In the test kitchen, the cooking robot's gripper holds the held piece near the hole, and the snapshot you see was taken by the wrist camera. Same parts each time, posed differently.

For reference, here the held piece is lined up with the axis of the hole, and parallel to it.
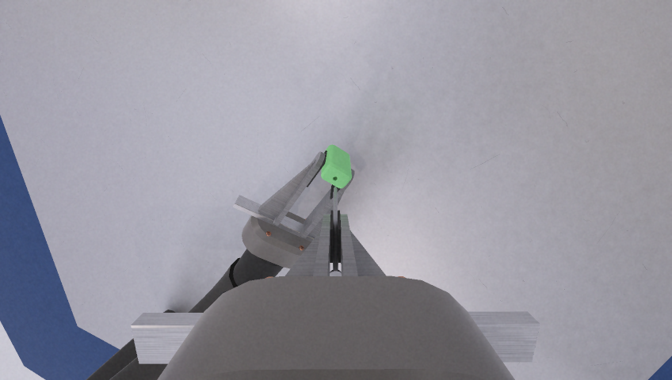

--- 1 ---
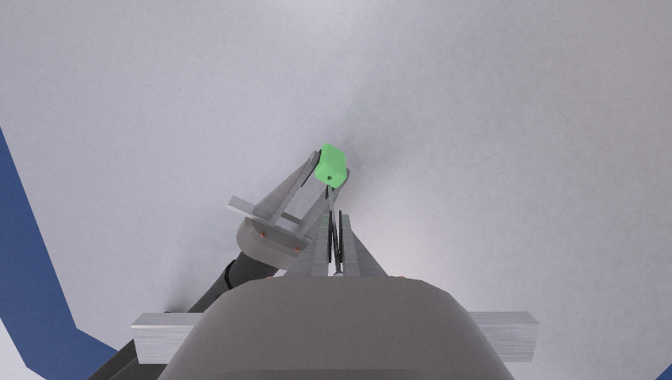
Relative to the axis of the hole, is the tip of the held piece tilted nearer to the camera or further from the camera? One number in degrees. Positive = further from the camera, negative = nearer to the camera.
-2.1
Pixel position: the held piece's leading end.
(329, 184)
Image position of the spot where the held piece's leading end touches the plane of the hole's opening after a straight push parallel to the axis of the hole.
(329, 180)
